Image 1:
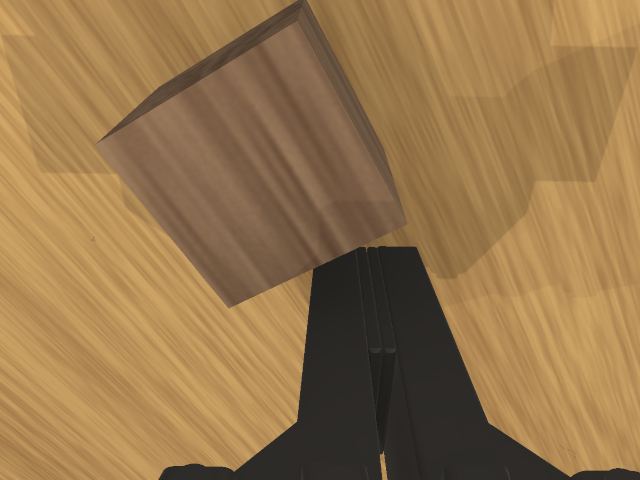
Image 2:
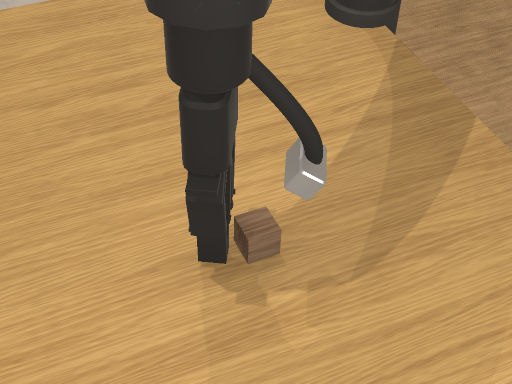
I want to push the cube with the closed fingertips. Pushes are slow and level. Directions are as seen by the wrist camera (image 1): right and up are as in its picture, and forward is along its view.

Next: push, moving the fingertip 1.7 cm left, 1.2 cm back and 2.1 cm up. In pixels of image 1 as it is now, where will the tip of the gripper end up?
(273, 188)

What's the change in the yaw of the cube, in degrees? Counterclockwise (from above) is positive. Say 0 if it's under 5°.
-31
